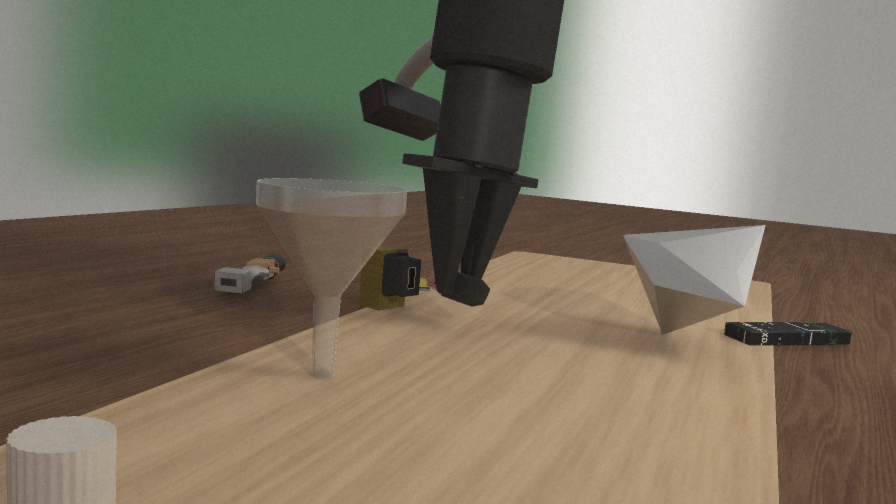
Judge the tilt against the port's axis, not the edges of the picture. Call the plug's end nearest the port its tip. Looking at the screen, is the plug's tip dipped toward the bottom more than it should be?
No
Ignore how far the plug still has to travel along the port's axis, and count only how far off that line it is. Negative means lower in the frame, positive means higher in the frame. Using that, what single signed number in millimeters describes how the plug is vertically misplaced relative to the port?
+3.1 mm
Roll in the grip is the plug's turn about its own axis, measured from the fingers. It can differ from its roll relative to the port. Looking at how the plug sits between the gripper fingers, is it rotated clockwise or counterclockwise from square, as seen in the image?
Clockwise
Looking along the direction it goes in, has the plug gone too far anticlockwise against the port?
No
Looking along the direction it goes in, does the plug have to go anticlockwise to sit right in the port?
Yes
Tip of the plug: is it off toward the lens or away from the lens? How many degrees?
Toward the lens, 4°
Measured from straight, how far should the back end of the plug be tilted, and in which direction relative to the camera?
4°, toward the camera
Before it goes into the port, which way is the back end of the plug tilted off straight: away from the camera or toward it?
The back end is tilted 4° away from the camera.
